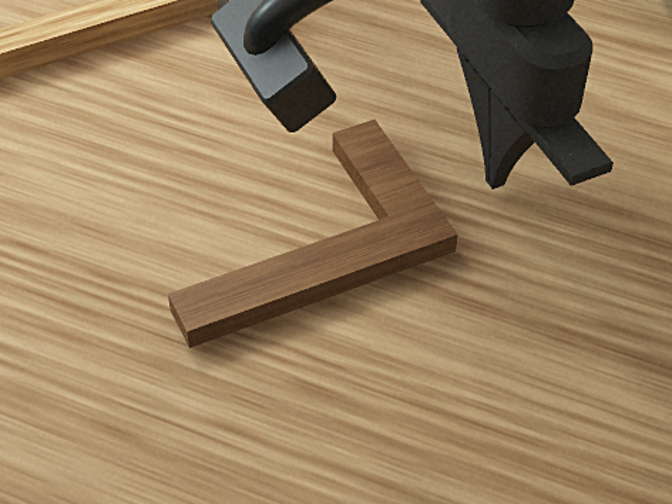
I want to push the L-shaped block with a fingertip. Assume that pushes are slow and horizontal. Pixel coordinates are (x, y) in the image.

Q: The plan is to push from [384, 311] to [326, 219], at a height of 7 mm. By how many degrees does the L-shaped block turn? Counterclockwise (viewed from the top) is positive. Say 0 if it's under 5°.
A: 0
